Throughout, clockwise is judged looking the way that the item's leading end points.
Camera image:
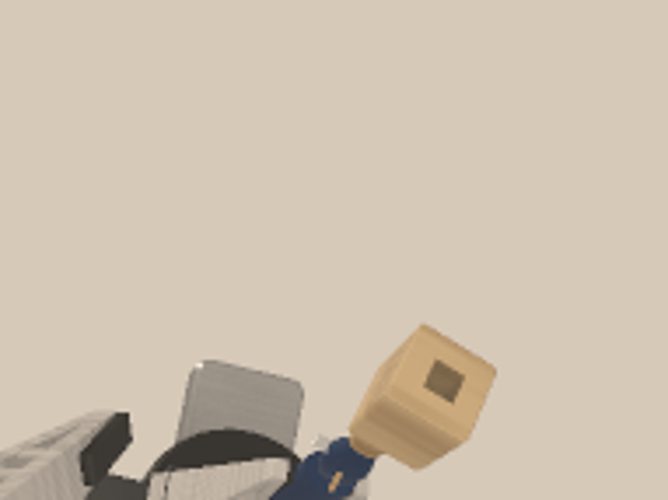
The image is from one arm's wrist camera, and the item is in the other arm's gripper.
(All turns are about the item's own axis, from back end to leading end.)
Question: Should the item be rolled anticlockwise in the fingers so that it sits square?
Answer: No
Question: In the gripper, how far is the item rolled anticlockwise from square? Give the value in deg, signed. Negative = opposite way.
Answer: +20
